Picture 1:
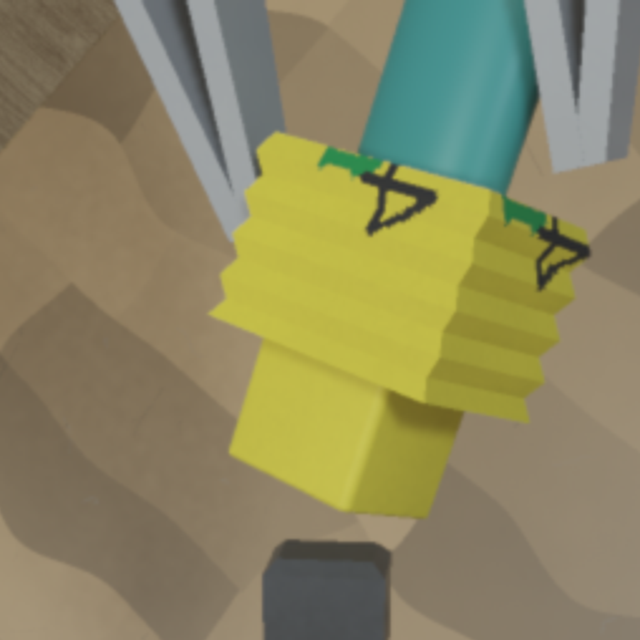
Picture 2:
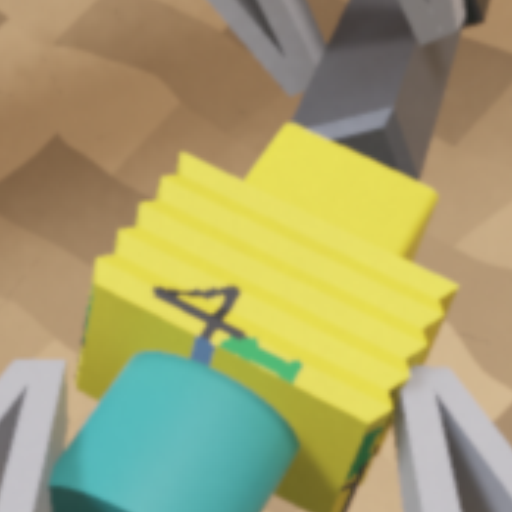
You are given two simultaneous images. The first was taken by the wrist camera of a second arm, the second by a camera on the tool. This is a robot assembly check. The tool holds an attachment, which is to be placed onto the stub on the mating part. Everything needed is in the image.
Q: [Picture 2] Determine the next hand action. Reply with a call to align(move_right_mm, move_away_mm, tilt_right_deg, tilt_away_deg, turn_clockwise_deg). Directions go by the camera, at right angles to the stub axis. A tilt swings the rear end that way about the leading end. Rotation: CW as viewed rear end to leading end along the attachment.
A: align(-1.1, -1.0, 9, -16, -37)
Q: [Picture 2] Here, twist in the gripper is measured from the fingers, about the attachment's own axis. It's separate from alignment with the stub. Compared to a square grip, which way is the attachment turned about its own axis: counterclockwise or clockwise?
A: Clockwise
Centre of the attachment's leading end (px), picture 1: (327, 486)
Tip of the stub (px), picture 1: (328, 550)
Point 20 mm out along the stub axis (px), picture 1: (328, 335)
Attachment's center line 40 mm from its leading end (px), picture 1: (471, 45)
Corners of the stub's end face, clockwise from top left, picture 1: (286, 539), (377, 542), (372, 561), (277, 558)
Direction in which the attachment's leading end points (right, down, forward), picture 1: [-0.30, 0.92, 0.26]
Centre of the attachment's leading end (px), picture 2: (347, 201)
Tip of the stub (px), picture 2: (349, 163)
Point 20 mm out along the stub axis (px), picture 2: (313, 260)
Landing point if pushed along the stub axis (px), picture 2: (356, 175)
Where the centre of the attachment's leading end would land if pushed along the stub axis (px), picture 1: (327, 545)
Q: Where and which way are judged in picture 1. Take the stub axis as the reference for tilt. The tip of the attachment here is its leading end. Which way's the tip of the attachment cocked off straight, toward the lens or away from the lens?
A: Toward
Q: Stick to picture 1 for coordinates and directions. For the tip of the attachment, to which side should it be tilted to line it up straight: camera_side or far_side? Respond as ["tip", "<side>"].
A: ["tip", "far_side"]
